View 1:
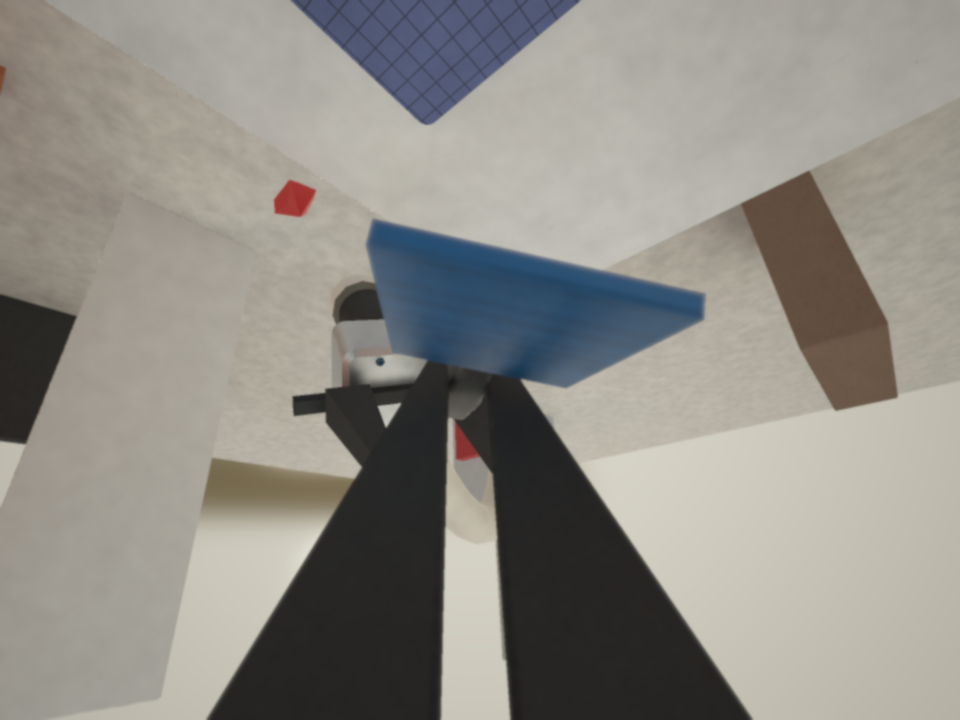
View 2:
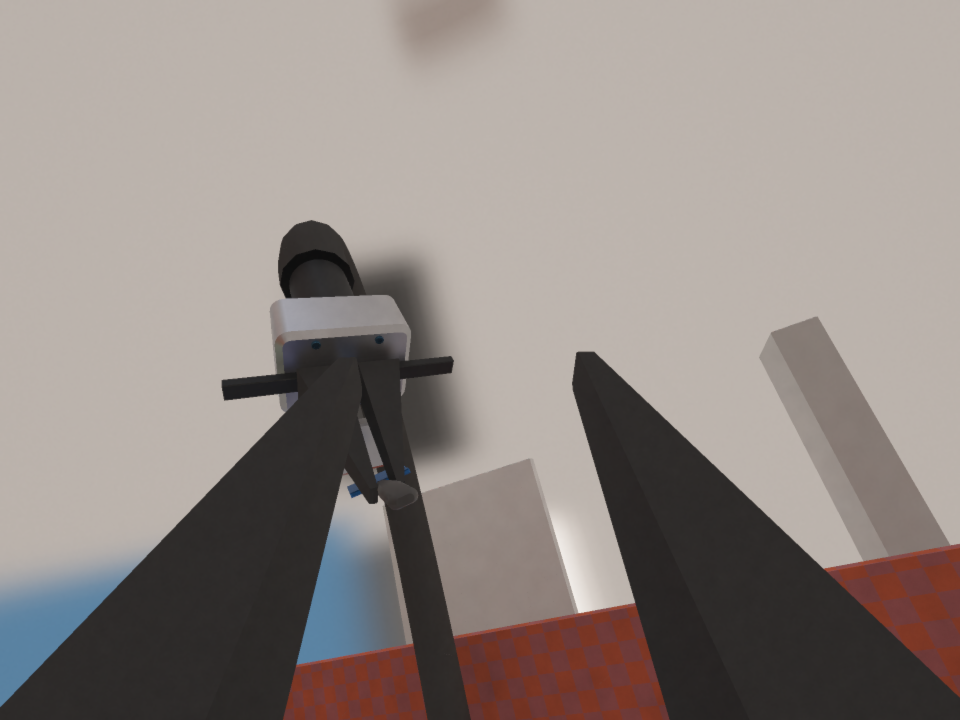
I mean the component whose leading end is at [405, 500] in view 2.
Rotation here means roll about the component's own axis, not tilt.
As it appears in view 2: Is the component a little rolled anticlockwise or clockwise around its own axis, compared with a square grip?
anticlockwise
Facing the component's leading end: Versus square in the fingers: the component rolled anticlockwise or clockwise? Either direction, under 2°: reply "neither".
anticlockwise
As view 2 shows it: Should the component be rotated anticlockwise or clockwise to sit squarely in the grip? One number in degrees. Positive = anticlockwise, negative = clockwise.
-12
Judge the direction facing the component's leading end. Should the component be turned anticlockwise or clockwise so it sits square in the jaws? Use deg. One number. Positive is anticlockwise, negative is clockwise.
-12
